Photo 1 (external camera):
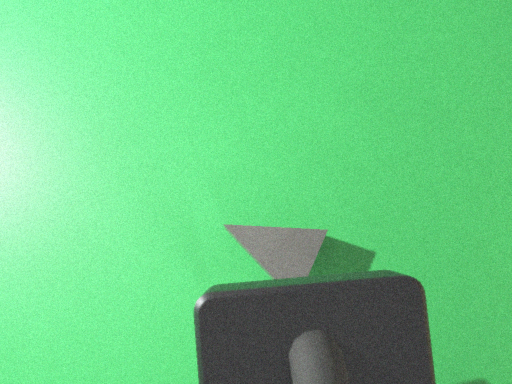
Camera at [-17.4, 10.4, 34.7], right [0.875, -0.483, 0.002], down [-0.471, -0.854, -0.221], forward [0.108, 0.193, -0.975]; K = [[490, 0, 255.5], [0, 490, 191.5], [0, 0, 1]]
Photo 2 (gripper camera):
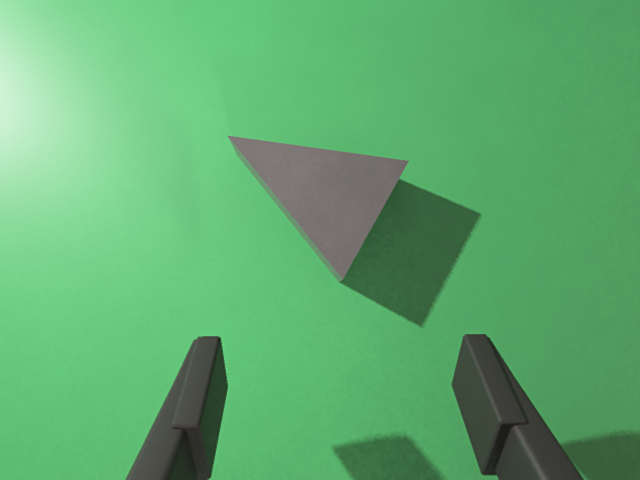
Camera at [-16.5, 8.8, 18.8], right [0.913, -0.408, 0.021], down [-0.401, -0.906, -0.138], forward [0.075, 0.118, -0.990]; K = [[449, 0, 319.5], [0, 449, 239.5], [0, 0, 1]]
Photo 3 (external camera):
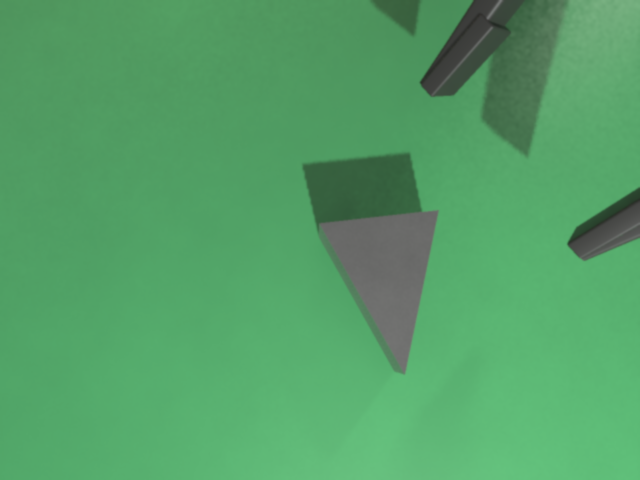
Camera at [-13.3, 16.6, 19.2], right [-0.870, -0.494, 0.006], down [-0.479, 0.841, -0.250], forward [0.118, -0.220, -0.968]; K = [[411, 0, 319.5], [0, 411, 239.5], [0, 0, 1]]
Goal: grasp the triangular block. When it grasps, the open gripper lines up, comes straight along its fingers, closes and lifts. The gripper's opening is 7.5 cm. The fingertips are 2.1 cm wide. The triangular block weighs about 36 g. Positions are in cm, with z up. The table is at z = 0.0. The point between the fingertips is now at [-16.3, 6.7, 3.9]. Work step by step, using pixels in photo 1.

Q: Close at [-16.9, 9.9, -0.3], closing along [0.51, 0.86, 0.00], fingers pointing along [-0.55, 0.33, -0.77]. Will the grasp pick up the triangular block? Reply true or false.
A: Open fingertips: [263, 362] and [267, 251]
Their height above the table: -0.3 cm
Way in: a finger hits the triangular block at [323, 239].
Answer: false
